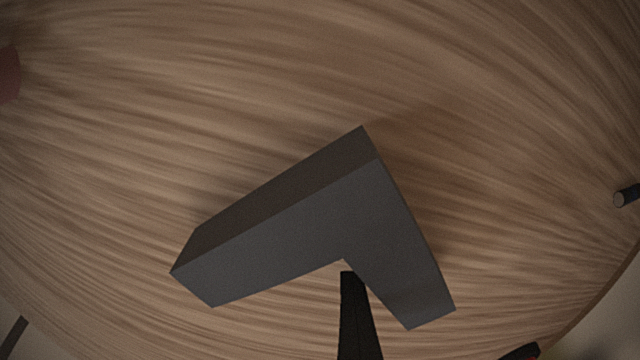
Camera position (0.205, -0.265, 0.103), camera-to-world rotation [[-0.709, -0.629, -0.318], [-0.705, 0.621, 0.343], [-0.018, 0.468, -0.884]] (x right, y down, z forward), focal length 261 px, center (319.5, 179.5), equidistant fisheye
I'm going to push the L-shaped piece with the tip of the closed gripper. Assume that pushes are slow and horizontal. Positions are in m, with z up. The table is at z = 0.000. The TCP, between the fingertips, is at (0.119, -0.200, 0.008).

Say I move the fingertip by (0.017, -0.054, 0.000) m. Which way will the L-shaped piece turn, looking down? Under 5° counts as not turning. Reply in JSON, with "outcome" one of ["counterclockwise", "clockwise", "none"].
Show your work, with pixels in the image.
The push goes from (350, 274) to (416, 193).
In the image, it goes mostly up.
The center of mass is at (332, 245). Projected to the push's height, it's at (331, 232).
The push's line passes right of the center of mass.
Pushing up, right of the center of mass, turns it counterclockwise.
Answer: {"outcome": "counterclockwise"}
